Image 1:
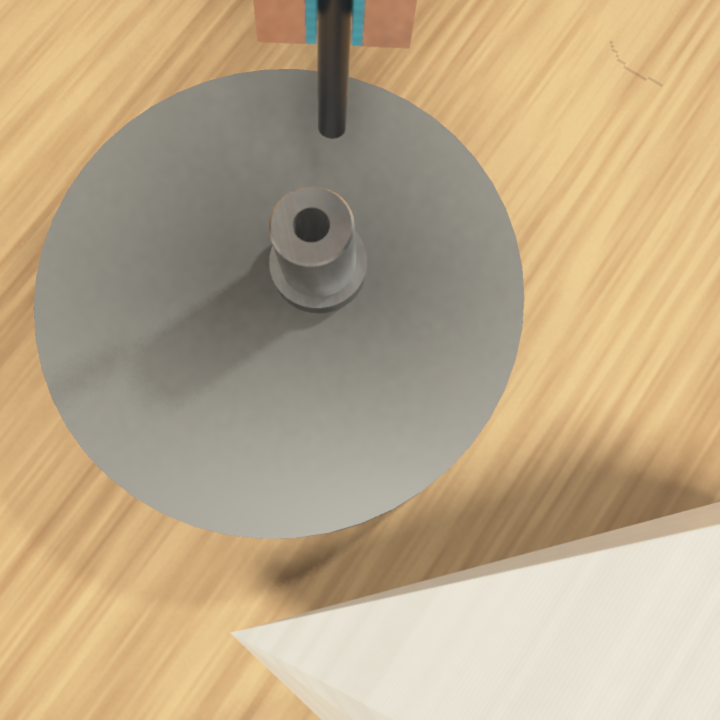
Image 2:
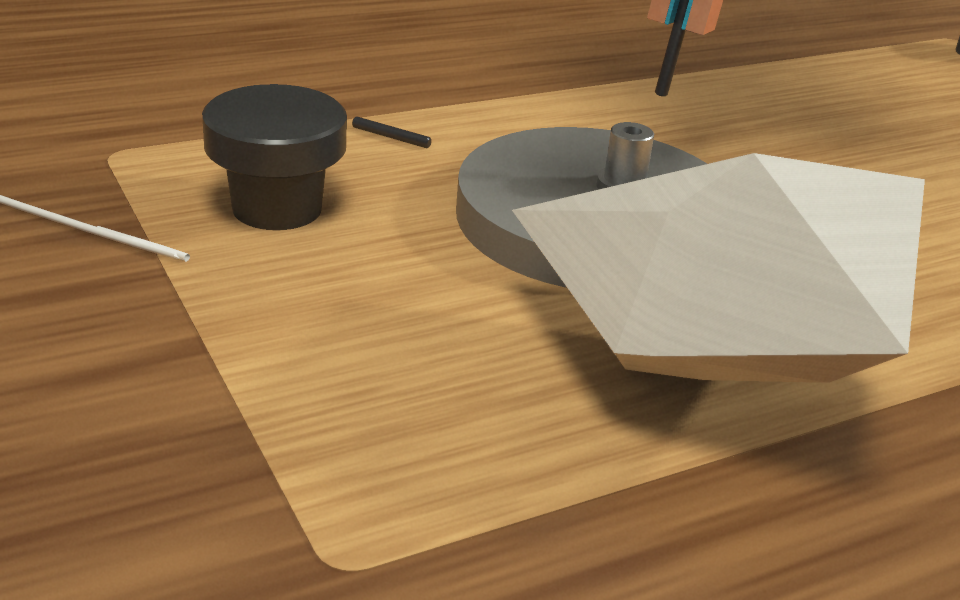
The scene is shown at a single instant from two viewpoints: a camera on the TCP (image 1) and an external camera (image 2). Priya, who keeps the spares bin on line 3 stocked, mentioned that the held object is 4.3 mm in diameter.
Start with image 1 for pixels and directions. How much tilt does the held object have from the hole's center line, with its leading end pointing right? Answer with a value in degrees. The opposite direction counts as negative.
-5

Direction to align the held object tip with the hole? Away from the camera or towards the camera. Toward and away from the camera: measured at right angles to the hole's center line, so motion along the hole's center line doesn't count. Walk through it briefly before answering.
Image 1: leading end at (331, 129), hole at (311, 224)
Image 2: leading end at (660, 94), hole at (632, 130)
Let g be the gap along the axis, d the offset away from image 1's camera, and s the offset to the right in image 1
s ≈ 5.1 mm
In image 1 it looks 13.4 mm out along the axis: 0.39 g + 0.92 d - 0.05 s = 13.4
In image 2 it looks 12.3 mm out along the axis: 0.92 g + 0.39 d - 0.07 s = 12.3
Solving: g = 9.1 mm, d = 11.0 mm
So: Towards

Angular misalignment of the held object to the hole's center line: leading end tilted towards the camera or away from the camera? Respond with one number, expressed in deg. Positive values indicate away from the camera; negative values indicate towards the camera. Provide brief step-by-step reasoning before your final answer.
Leading end at (331, 129)
20 mm back along its center line: (334, 27)
If it were straight, that would be at (324, 47)
The difference has a component of 19.5 px away from the camera
At about 7.01 px/mm, that's 19.5 / 7.01 = 2.8 mm
Its top leans asin(2.8 / 20) = 8° that way, so its leading end points towards the camera
So: -8

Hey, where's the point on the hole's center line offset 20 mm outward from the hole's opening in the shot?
(300, 166)

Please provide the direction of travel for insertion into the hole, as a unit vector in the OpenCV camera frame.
[0.01, 0.22, 0.98]

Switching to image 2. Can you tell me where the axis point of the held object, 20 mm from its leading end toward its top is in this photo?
(677, 33)

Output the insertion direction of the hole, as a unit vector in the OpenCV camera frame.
[-0.07, 0.84, 0.54]

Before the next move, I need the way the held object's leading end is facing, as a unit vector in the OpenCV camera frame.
[-0.19, 0.88, 0.44]

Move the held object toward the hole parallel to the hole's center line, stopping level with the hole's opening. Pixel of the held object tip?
(656, 121)

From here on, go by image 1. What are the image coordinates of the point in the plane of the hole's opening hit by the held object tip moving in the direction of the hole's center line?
(334, 157)

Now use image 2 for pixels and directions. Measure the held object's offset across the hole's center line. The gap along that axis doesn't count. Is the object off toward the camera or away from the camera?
away from the camera
